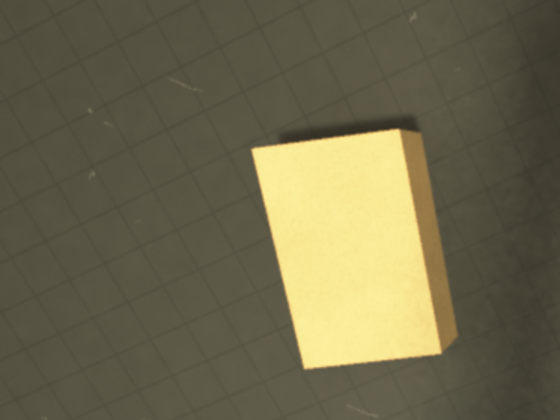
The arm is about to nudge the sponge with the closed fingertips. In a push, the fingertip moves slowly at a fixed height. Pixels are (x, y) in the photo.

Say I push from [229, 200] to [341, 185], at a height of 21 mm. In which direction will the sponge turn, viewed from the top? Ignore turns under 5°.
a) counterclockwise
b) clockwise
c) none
b
